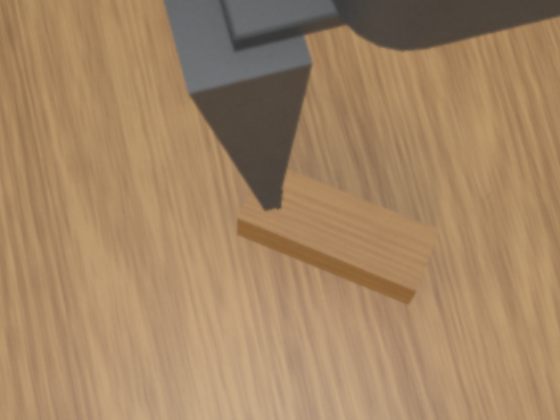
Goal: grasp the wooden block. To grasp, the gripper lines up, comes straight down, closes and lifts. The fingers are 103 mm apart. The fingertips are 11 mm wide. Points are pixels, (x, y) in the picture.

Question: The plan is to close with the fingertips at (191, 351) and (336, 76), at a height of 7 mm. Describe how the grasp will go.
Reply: It's held firmly, and lifts cleanly.
